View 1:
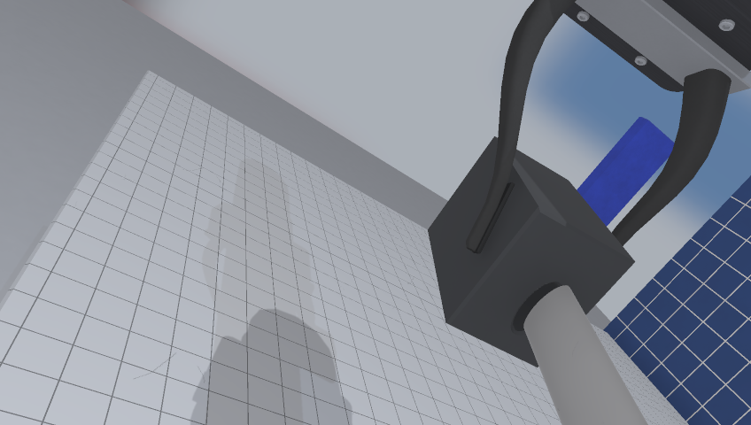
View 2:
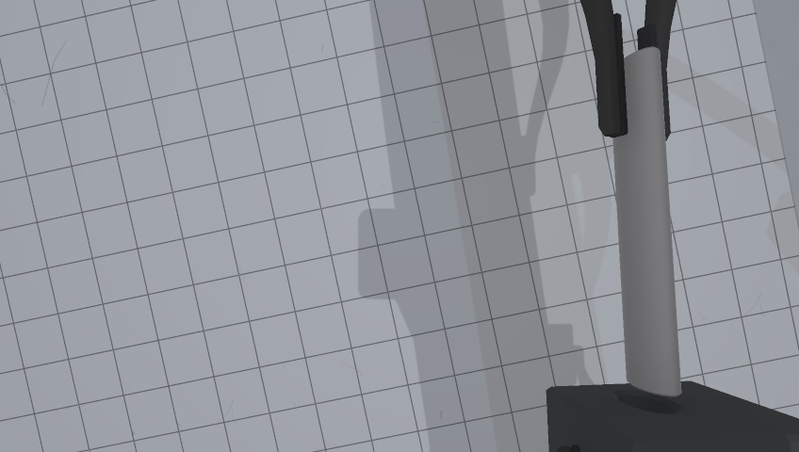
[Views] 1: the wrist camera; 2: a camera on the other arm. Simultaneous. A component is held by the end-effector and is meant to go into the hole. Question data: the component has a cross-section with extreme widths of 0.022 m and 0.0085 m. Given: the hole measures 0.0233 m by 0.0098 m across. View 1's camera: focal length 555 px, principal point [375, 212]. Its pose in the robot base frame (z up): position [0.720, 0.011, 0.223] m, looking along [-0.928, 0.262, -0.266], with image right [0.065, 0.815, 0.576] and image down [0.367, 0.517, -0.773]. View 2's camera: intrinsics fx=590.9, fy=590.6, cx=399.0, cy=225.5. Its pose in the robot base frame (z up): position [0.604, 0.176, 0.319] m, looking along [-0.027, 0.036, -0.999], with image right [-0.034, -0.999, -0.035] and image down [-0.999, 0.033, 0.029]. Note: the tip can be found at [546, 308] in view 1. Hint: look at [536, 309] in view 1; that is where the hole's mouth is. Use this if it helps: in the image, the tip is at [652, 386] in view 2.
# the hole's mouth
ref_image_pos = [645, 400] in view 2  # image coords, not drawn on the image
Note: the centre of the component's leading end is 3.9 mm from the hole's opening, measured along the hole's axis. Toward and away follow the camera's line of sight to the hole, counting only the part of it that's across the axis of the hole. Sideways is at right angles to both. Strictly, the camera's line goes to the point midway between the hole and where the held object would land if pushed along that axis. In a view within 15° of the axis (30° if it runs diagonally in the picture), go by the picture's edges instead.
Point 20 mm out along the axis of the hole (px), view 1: [553, 346]
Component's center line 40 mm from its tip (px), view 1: [587, 395]
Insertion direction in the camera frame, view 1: [-0.01, -0.44, 0.90]
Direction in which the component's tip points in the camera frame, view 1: [-0.01, -0.44, 0.90]
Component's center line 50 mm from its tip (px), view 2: [639, 172]
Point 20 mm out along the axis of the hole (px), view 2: [640, 315]
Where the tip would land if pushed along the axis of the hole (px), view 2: [653, 404]
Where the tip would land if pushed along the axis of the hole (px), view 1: [543, 301]
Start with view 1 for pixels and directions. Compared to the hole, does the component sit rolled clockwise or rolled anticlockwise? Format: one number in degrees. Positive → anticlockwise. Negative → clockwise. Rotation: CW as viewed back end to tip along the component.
-2
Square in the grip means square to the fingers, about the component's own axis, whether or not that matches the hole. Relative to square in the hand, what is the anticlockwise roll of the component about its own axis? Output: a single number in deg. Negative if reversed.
-31
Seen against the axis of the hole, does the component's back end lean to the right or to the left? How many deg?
0°
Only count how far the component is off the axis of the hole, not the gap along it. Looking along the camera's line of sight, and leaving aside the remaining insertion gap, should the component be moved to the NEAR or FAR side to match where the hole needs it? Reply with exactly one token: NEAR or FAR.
FAR
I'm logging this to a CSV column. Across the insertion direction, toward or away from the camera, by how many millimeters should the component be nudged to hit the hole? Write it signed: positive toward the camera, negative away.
-2
